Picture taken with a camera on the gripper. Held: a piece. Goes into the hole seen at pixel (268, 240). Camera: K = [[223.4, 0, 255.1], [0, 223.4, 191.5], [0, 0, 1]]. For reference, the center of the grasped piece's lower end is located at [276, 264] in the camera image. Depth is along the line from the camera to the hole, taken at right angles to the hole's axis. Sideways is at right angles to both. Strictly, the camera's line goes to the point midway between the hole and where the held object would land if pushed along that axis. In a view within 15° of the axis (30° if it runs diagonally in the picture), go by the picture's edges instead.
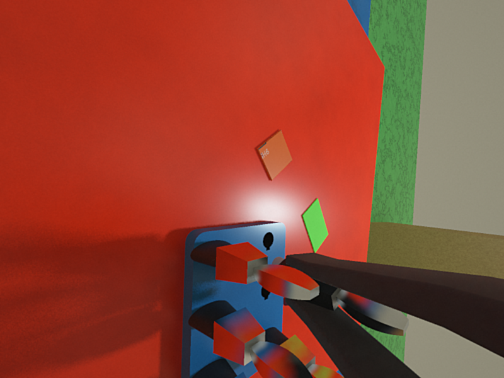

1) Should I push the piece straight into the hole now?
Not yet. Tilt the piece's back end 5 degrees up in the image and 3 degrees farther from the camera, pivoting on its tip. Roll it 24 degrees clockwise, as seen from its back end. Move the piece 14 mm up in the image and 2 mm farther from the camera. Then slide it straight in.
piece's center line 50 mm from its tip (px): [345, 297]
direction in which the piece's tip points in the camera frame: [-0.64, -0.10, 0.77]
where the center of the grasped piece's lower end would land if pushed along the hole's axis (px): [261, 258]
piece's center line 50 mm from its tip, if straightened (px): [349, 289]
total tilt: 6 degrees
